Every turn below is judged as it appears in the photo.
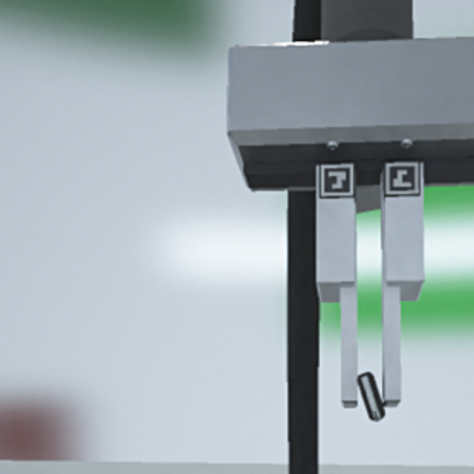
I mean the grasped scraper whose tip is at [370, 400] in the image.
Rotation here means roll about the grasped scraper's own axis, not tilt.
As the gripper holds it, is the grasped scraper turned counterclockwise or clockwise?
Counterclockwise
